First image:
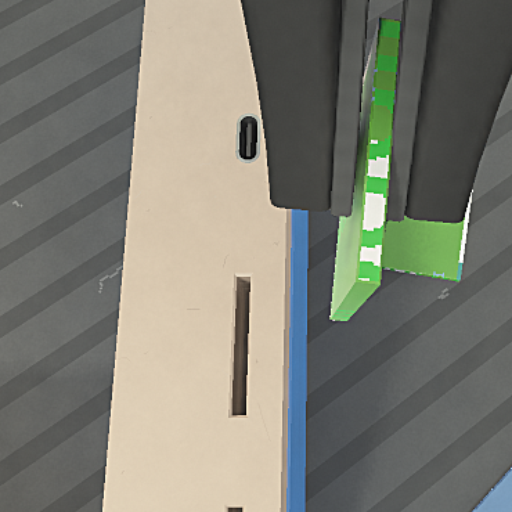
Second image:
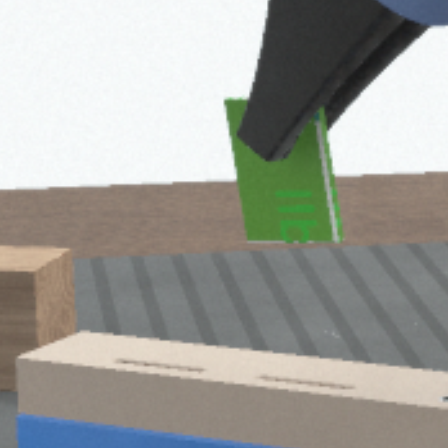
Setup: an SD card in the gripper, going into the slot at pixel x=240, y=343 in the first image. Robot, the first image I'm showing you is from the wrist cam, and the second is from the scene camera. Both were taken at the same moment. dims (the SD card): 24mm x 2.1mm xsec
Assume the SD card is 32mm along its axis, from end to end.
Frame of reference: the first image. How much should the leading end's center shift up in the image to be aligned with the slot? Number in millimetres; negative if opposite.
-8.9
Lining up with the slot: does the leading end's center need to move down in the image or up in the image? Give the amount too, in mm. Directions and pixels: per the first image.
8.9 mm down
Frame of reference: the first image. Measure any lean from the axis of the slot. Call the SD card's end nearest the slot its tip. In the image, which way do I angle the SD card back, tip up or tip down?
Tip down
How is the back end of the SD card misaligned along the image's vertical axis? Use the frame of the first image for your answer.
Tilted down
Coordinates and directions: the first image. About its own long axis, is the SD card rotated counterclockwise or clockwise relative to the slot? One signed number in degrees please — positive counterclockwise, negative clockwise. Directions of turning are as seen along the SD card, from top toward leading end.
-5.2
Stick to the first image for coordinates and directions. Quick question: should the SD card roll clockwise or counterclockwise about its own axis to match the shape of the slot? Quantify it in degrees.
5.2 degrees counterclockwise
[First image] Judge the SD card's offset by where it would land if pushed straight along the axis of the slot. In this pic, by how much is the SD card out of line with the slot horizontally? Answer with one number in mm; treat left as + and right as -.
-17.8 mm
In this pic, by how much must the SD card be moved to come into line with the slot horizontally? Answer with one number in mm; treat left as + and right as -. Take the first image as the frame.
+17.8 mm
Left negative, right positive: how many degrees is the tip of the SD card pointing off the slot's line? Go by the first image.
-4.7°
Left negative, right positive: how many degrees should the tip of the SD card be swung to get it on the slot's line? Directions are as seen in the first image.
4.7°
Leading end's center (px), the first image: (346, 228)
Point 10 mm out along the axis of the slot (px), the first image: (232, 332)
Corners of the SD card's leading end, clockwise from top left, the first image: (347, 139), (362, 141), (346, 321), (329, 319)
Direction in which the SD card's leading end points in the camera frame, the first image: [-0.14, 0.18, 0.97]
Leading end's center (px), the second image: (295, 241)
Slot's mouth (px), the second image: (305, 382)
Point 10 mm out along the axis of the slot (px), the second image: (304, 339)
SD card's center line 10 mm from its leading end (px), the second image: (288, 196)
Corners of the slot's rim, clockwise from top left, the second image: (255, 377), (261, 375), (355, 386), (350, 389)
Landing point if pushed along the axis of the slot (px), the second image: (299, 405)
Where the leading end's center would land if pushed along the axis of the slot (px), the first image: (344, 295)
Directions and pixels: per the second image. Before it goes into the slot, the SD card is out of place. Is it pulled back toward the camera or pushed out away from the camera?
Pulled back
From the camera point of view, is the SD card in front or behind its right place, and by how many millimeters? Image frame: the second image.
In front, 19.8 mm
